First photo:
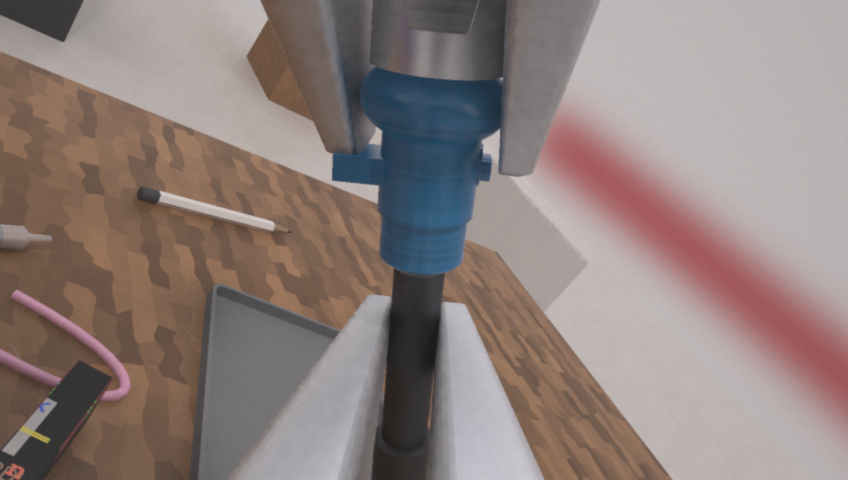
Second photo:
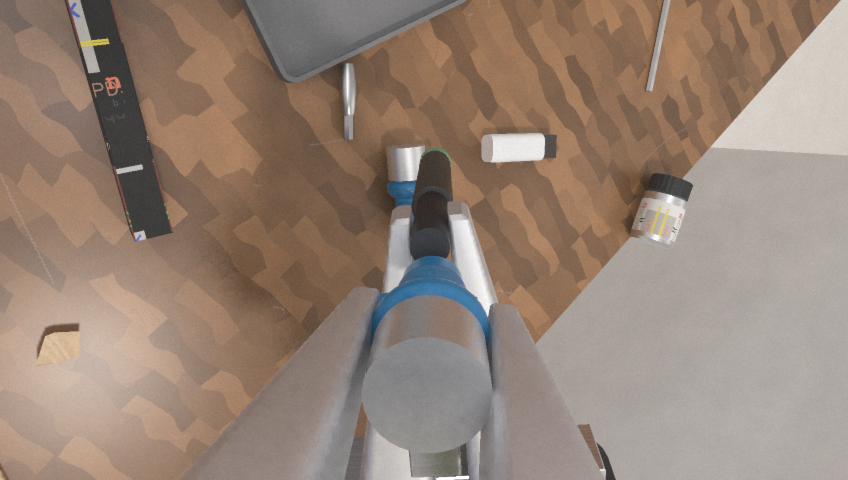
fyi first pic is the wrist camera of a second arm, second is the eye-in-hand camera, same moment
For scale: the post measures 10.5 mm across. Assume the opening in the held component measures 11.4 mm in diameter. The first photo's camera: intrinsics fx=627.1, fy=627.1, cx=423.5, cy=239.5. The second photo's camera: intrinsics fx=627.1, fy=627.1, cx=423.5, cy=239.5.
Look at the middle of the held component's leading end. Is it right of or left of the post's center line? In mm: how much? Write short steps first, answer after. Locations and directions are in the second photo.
Leading end at (432, 284), post at (429, 247)
Gap along the axis ≈ 6.1 mm
Pushed straight on, it lands at (432, 276)
Its miss has a component of 4.6 px right
Scale that way ≈ 3.84 px/mm
Offset = 4.6 / 3.84 = 1.2 mm
Answer: right, 1.2 mm

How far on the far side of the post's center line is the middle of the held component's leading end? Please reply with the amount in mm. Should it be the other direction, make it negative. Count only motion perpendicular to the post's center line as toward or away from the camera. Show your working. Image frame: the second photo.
The second photo: leading end at (432, 284), post at (429, 247)
The first photo: leading end at (420, 255), post at (419, 265)
Let g be the gap along the axis, d the offset away from the second photo's camera, and s the offset to the right in the second photo
s ≈ 1.2 mm
In the second photo it looks 9.4 mm out along the axis: 0.3 g + 0.95 d - 0.01 s = 9.4
In the first photo it looks 1.9 mm out along the axis: 0.9 g - 0.44 d - 0.07 s = 1.9
Solving: g = 6.1 mm, d = 8.0 mm
Answer: 8.0

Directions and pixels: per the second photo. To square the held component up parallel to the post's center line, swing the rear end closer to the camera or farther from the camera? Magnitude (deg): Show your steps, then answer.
If it were straight, the held component would be seen about 21° from end-on
It's seen about 21° from end-on
Its rear end leans 21 - 21 = 0°
Answer: 0°

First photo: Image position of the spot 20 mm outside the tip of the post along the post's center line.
(428, 171)

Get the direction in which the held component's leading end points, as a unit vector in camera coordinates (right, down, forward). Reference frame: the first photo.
[-0.09, 0.91, 0.41]

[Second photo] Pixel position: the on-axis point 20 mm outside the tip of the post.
(427, 273)

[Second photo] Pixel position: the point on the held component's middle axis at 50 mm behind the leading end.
(427, 387)

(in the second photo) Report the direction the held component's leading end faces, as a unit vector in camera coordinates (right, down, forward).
[0.03, -0.30, 0.96]

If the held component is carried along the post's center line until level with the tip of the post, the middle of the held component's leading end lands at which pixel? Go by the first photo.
(418, 284)
